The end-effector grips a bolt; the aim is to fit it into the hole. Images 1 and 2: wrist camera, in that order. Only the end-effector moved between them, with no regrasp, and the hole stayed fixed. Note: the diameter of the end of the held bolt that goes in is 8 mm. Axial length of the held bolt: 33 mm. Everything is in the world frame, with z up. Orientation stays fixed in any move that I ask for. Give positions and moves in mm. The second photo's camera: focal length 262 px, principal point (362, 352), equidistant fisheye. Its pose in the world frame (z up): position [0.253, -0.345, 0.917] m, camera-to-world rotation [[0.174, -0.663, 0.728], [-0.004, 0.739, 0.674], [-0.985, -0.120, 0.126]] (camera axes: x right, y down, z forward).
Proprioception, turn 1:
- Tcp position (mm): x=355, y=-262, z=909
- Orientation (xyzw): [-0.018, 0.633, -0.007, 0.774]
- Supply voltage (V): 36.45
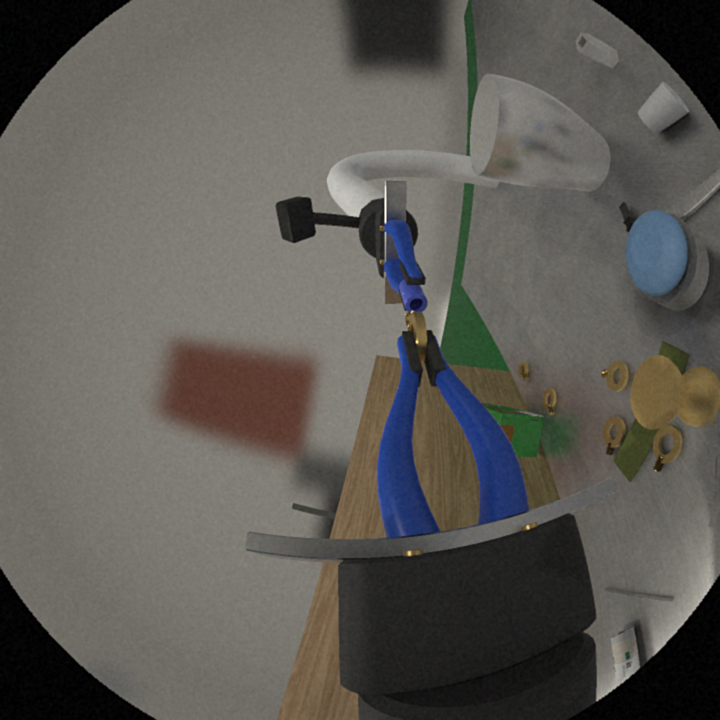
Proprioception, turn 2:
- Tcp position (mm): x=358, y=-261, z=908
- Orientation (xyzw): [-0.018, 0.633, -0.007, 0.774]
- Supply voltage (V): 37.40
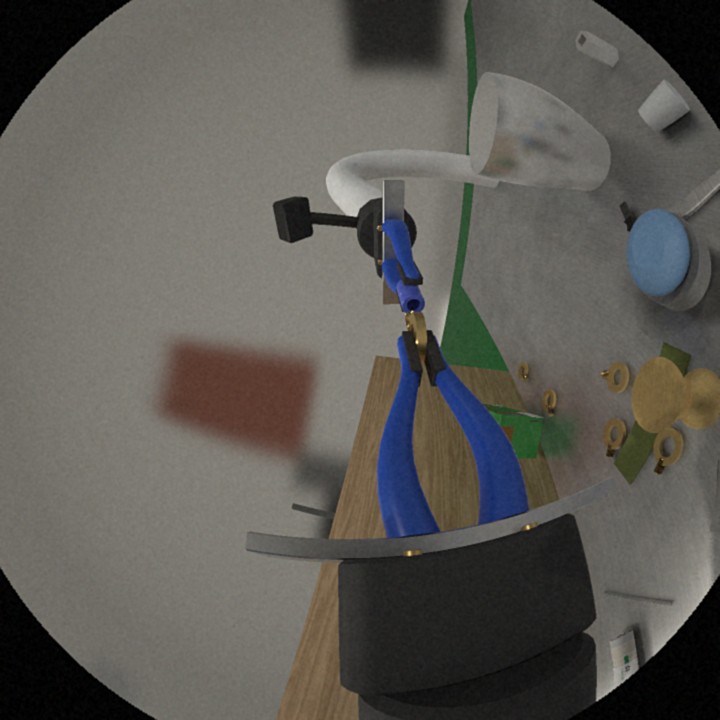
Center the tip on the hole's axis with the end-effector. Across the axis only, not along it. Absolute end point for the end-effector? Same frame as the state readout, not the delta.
x=358, y=-267, z=907
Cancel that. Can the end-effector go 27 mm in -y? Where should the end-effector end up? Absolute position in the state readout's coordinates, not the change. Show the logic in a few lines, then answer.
Now at x=358, y=-261, z=908
Move by x=0, y=-27, z=0
x: 358 + 0 = 358
y: -261 - 27 = -288
z: 908 + 0 = 908
Answer: x=358, y=-288, z=908
